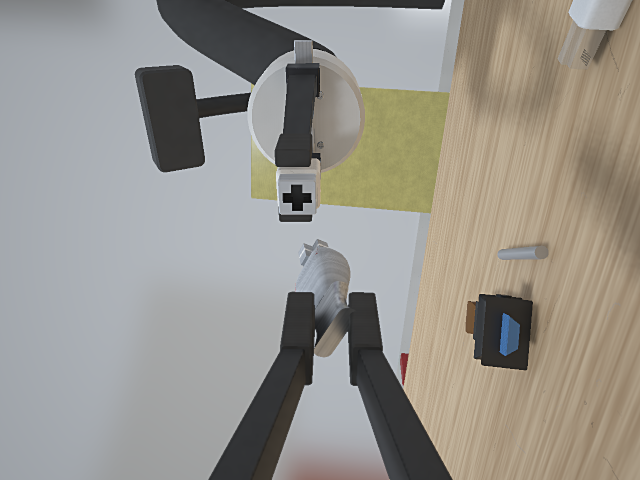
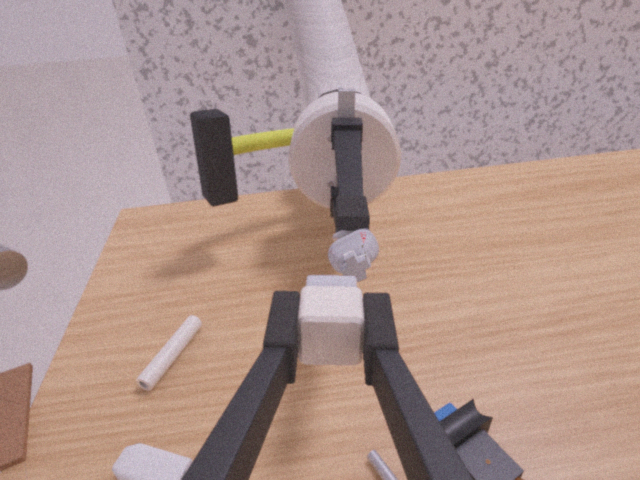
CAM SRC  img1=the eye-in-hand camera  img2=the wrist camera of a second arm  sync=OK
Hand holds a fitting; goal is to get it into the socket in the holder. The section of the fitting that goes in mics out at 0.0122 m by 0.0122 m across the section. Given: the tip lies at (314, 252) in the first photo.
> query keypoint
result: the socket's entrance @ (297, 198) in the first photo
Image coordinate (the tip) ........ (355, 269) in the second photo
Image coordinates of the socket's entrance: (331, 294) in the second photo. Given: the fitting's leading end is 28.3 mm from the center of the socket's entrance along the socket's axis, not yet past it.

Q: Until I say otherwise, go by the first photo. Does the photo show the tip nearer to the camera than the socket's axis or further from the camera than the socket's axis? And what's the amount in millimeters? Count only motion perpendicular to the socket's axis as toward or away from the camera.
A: further, 8.8 mm
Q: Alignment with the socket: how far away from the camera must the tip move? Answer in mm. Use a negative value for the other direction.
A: -8.8
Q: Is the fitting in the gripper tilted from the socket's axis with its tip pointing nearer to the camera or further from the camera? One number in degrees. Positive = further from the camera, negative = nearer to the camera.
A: 1.6
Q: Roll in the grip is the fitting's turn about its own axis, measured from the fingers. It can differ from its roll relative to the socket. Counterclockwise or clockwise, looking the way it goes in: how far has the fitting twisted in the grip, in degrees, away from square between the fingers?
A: clockwise, 28.9 degrees
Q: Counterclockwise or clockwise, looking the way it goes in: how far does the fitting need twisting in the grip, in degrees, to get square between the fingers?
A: counterclockwise, 28.9 degrees
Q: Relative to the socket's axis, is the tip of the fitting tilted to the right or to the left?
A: left
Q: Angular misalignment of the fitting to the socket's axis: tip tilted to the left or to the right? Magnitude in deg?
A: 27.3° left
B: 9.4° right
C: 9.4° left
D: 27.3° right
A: C
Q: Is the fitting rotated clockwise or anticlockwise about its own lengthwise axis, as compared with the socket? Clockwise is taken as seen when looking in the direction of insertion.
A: clockwise
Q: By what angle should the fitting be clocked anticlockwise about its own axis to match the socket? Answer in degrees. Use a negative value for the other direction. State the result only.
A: 28.9
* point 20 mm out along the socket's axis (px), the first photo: (293, 219)
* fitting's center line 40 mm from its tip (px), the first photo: (331, 320)
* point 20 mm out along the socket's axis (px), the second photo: (331, 262)
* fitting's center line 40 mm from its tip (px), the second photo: (351, 235)
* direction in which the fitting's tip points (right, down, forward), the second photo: [-0.02, 0.35, -0.94]
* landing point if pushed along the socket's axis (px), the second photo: (358, 314)
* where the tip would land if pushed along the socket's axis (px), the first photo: (316, 218)
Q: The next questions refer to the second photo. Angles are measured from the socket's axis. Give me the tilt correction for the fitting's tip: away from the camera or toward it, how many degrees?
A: Away from the camera, 9.5°
